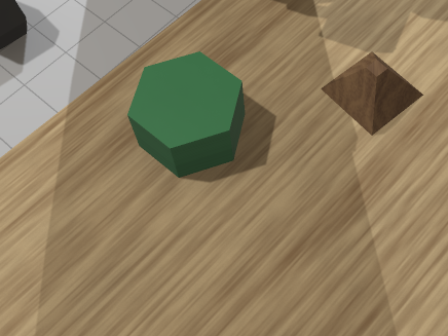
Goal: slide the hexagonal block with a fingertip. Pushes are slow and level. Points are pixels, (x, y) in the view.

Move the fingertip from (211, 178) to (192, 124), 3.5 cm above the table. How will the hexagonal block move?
It slides along with almost no turn.
